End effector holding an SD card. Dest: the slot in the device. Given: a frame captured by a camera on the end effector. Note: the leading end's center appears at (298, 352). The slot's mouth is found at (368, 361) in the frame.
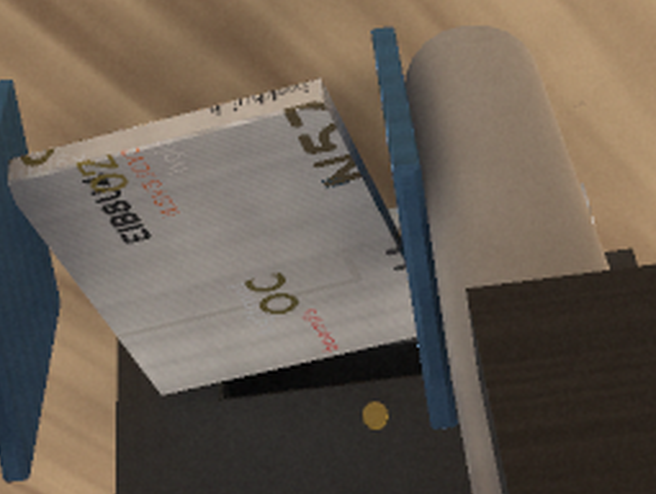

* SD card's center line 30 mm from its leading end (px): (169, 147)
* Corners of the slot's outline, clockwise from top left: (221, 363), (513, 326), (520, 359), (222, 396)
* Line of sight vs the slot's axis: 27.1°
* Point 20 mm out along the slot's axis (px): (343, 228)
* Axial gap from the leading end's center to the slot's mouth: 2 mm
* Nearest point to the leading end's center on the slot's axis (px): (366, 347)
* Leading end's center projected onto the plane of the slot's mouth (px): (302, 366)
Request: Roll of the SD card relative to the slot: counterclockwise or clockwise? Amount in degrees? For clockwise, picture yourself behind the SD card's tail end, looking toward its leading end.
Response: Counterclockwise, 0.1°
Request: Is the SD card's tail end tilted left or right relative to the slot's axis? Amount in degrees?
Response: Left, 10.6°
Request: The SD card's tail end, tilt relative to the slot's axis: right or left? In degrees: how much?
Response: Left, 10.6°
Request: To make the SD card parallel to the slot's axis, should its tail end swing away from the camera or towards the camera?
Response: Towards
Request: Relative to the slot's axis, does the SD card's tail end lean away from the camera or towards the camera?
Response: Away
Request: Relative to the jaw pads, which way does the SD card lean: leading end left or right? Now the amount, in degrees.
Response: Right, 10.8°
